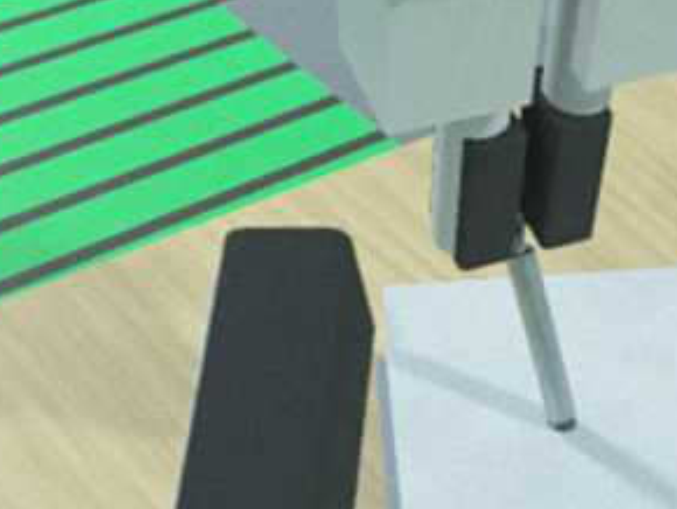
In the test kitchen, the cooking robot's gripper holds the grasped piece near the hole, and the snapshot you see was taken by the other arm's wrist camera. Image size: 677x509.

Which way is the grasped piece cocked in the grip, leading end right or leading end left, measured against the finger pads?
Right
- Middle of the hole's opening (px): (562, 421)
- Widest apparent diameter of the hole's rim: 31 px
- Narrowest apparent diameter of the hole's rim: 22 px
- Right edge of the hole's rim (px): (577, 422)
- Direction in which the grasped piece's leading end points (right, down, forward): [0.20, 0.87, 0.46]
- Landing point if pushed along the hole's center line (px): (562, 424)

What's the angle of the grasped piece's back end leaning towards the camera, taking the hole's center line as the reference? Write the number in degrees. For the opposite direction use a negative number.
-15

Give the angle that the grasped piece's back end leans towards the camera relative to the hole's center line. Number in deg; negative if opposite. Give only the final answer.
-15
